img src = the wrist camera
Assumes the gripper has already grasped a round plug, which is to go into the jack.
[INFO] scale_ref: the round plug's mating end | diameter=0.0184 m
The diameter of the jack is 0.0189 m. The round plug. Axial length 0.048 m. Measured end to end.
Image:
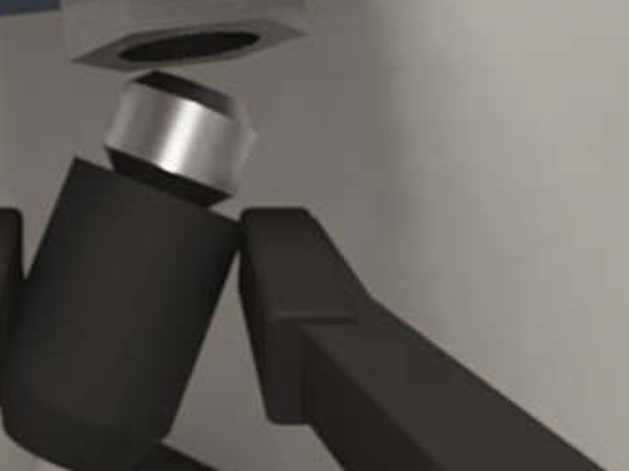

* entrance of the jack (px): [189, 47]
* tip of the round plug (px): [199, 88]
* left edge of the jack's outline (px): [118, 57]
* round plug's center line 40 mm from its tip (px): [84, 386]
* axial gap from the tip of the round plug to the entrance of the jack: 5.6 mm
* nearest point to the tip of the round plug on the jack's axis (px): [195, 89]
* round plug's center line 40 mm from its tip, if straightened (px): [244, 412]
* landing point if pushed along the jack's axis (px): [193, 46]
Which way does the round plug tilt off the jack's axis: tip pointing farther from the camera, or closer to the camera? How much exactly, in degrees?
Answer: closer, 2°
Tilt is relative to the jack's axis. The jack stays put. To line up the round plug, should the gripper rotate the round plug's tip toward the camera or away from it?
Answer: Rotate the tip 2° away from the camera.
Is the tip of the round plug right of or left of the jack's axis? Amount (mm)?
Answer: right, 0.6 mm
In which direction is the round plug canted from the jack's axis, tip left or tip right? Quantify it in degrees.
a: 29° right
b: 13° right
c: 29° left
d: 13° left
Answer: a
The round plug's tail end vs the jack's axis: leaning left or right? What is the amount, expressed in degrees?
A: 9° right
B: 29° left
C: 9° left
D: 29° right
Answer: B
